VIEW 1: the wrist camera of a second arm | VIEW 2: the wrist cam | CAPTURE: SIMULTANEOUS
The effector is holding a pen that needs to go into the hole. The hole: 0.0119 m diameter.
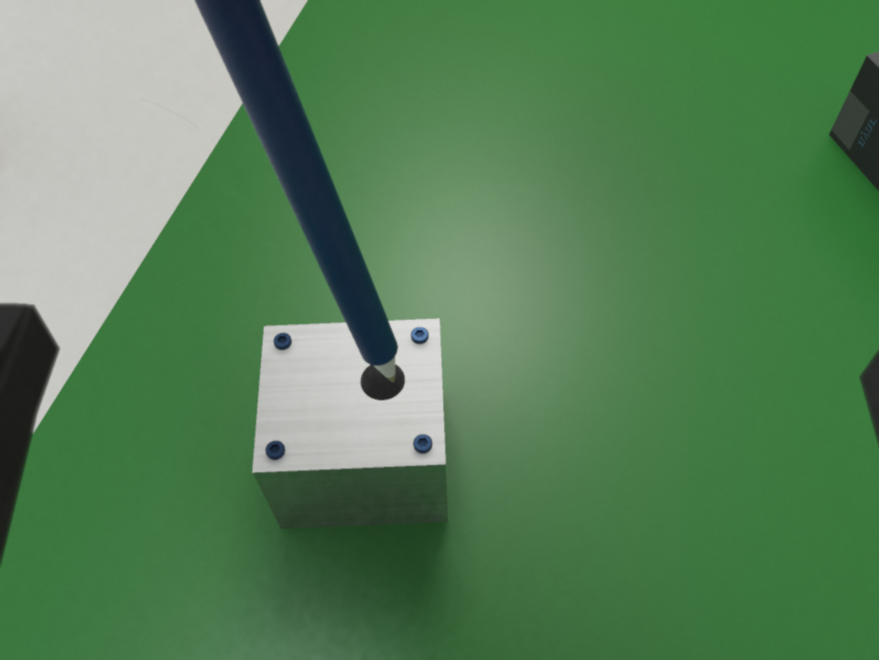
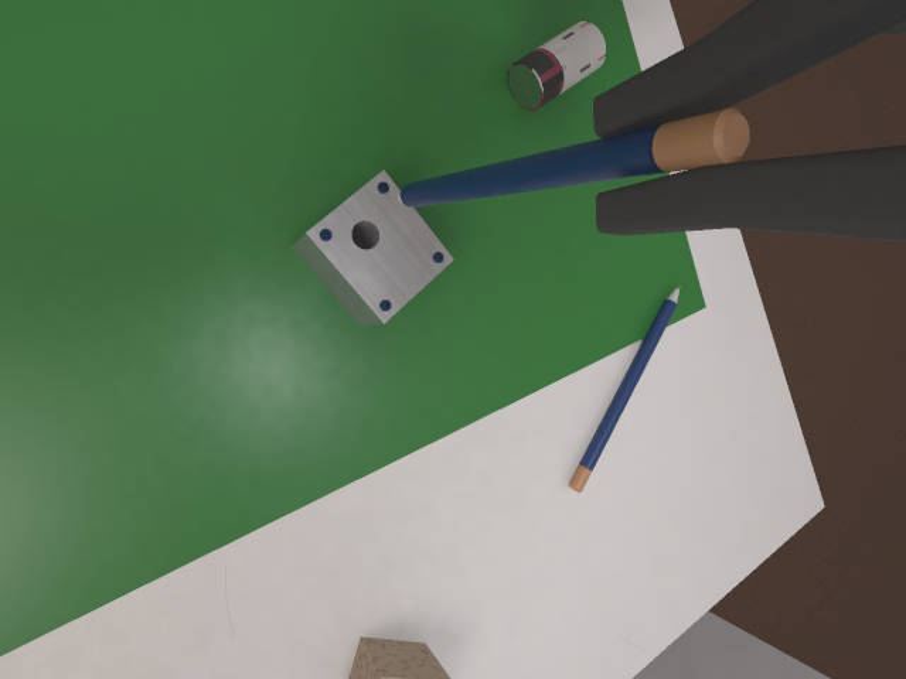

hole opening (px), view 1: (382, 380)
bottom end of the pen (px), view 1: (392, 380)
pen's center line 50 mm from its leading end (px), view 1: (335, 247)
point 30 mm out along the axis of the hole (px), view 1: (372, 318)
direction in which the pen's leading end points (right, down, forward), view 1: [0.18, 0.55, 0.81]
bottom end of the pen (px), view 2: (396, 198)
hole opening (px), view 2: (365, 235)
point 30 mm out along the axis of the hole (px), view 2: (387, 221)
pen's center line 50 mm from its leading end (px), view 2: (458, 186)
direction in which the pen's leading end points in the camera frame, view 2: [-0.46, -0.15, 0.87]
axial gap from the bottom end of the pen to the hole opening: 22 mm
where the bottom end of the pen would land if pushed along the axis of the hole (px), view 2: (380, 209)
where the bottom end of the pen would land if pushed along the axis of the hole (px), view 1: (398, 421)
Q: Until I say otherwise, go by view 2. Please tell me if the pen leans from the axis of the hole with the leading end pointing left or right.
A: left
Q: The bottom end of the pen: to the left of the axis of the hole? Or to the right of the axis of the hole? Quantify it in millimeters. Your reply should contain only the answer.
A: right, 6 mm
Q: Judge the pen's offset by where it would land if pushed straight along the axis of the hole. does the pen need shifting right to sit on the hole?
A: no
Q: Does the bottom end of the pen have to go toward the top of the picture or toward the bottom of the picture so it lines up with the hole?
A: down
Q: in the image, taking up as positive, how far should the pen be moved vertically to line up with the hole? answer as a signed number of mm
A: -11 mm
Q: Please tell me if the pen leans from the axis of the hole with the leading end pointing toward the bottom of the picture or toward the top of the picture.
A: up
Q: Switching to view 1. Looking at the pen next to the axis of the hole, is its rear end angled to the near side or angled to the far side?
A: far side
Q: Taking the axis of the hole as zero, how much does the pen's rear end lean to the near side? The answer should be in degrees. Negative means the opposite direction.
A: -3
